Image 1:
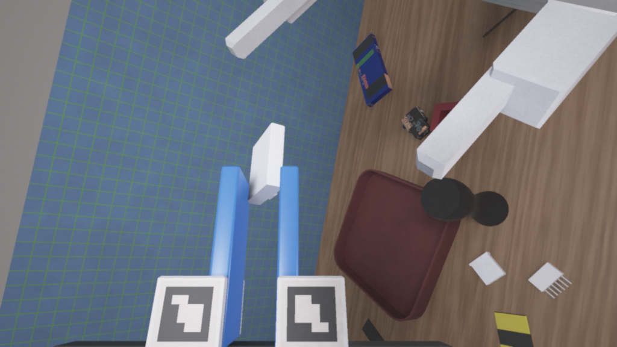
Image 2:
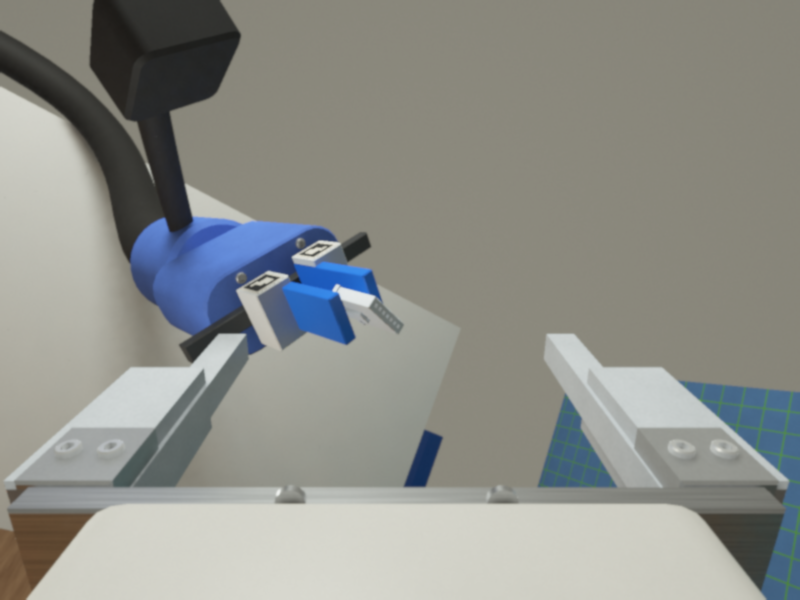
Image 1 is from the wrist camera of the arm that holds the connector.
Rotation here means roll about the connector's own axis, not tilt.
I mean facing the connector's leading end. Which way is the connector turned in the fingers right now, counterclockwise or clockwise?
Counterclockwise

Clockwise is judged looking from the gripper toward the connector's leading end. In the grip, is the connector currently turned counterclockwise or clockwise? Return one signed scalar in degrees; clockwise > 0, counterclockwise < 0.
26

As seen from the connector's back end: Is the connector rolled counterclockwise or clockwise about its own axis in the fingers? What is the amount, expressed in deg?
Clockwise, 26 degrees
